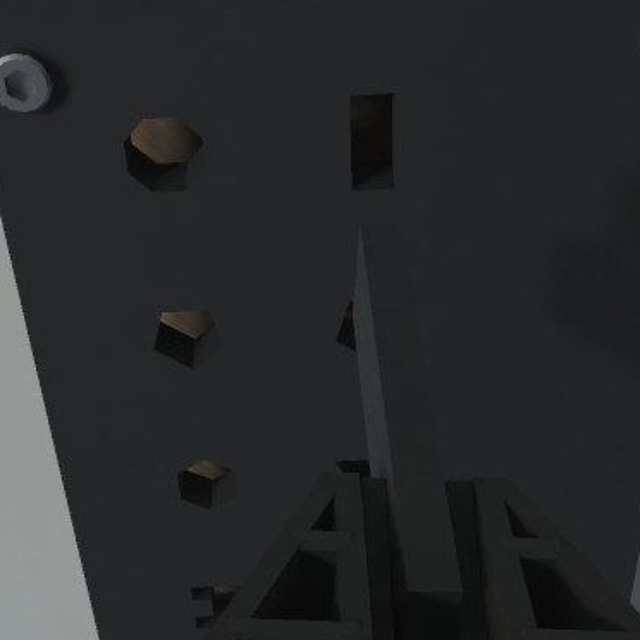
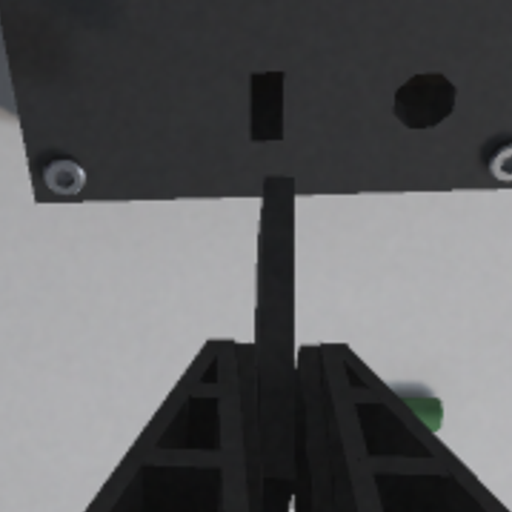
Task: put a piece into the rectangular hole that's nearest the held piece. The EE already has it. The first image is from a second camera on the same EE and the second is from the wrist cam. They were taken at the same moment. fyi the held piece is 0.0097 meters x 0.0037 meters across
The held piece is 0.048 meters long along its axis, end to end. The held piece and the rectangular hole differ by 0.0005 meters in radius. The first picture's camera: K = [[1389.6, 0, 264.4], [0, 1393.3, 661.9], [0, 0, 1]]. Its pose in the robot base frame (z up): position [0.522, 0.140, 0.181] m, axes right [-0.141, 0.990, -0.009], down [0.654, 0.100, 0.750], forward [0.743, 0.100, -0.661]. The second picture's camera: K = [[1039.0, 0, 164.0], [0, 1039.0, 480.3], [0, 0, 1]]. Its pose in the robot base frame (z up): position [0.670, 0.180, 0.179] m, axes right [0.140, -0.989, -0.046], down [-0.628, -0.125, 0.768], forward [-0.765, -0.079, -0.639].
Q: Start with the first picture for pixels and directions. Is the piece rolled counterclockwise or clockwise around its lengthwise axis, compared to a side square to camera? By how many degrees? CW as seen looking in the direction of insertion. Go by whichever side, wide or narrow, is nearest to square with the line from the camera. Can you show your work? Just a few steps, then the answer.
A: Across its tip, its midline runs from [356, 270] to [395, 270]
Square to the camera, that would run from [356, 274] to [395, 267]
So it's rolled about 12° clockwise
So: 12 degrees clockwise
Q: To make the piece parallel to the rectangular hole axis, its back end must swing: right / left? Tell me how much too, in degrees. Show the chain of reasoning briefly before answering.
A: Tip at [376, 270]
30 mm back along its center line: [405, 478]
If it were straight, that would be at [392, 485]
The difference has a component of 12.9 px right
At about 12.77 px/mm, that's 12.9 / 12.77 = 1.0 mm
Its back end leans asin(1.0 / 30) = 2° that way, so its tip points left
So: 2 degrees left
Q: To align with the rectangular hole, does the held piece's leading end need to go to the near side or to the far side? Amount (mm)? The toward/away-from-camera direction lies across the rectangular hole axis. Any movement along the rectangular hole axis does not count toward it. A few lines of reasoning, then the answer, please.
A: The first picture: tip at [376, 270], rectangular hole at [372, 143]
The second picture: tip at [275, 208], rectangular hole at [266, 107]
Let g be the gap along the axis, d the offset away from the first picture's camera, and s the offset to the right in the first picture
s ≈ -0.7 mm
In the first picture it looks 11.1 mm out along the axis: 0.48 g + 0.88 d = 11.1
In the second picture it looks 12.2 mm out along the axis: 0.51 g - 0.86 d + 0.02 s = 12.2
Solving: g = 23.6 mm, d = -0.2 mm
So: 0.2 mm to the far side
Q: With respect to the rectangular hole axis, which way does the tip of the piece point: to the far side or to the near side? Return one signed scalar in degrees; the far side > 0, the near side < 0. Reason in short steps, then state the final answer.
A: If it were straight, the piece would be seen about 33° from end-on
It's seen about 32° from end-on
Its back end leans 33 - 32 = 1° to the near side, so its tip points to the far side
So: +1
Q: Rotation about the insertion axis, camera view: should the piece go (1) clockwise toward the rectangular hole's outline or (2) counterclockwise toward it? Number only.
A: 2
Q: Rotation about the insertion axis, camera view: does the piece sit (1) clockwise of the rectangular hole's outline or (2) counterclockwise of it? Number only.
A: 1
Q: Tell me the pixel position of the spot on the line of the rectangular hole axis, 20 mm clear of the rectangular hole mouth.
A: [381, 249]
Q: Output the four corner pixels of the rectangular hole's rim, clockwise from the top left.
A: [349, 95], [395, 93], [394, 188], [351, 191]
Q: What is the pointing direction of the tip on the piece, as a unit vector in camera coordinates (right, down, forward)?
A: [-0.02, -0.73, 0.68]
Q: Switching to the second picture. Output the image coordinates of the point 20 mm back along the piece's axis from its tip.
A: [273, 316]
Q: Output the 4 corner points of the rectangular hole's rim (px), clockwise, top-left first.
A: [250, 72], [284, 71], [282, 140], [250, 141]
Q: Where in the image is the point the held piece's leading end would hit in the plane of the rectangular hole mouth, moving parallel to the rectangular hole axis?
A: [271, 108]
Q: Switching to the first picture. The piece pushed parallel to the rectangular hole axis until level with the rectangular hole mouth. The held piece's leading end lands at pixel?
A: [366, 142]
